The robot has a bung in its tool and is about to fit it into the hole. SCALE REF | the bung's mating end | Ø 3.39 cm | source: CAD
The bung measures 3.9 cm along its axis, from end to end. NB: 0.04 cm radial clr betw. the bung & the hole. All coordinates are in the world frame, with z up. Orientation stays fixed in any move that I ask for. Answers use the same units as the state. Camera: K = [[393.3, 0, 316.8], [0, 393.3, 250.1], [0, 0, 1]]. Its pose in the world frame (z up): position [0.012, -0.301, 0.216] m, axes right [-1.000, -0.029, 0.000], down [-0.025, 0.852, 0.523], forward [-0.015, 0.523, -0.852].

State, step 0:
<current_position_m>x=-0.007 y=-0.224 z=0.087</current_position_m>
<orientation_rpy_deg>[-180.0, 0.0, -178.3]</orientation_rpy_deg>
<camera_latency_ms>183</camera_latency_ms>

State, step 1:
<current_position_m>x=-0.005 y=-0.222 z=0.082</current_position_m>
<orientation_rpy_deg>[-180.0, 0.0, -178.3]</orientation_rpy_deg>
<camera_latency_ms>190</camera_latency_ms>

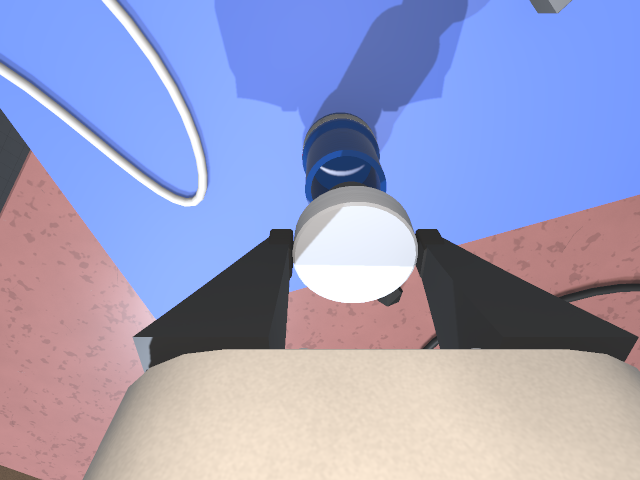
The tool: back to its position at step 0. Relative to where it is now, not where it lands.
x=-0.002 y=-0.002 z=0.005
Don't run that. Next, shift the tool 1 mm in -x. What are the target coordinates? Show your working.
Now at x=-0.005 y=-0.222 z=0.082
Move by x=-0.001 y=0.000 z=0.000
x: -0.005 - 0.001 = -0.006
y: -0.222 + 0.000 = -0.222
z: 0.082 + 0.000 = 0.082
Final answer: x=-0.006 y=-0.222 z=0.082
